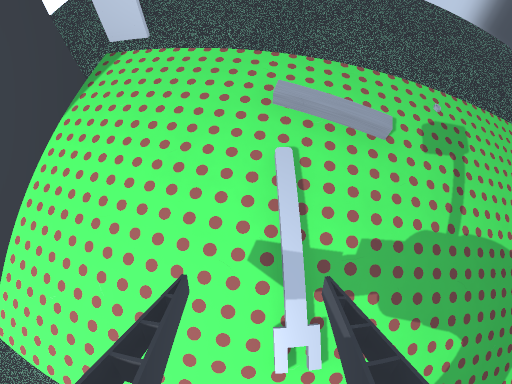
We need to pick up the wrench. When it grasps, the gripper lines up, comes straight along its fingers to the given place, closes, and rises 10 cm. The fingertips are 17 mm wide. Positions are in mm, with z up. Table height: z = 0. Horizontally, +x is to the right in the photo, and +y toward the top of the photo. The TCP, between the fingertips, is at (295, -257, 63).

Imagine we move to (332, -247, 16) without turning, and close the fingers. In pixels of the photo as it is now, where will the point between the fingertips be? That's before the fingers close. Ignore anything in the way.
(295, 277)

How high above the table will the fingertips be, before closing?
16 mm

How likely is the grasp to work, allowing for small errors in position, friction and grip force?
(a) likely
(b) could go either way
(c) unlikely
b

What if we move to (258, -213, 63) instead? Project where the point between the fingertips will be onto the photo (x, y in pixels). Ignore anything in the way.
(207, 228)

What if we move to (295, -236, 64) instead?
(255, 259)

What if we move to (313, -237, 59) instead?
(278, 260)

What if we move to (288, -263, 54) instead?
(246, 295)

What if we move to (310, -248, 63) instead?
(275, 274)

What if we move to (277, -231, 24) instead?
(235, 259)

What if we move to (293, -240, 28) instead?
(253, 268)

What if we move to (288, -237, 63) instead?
(246, 260)
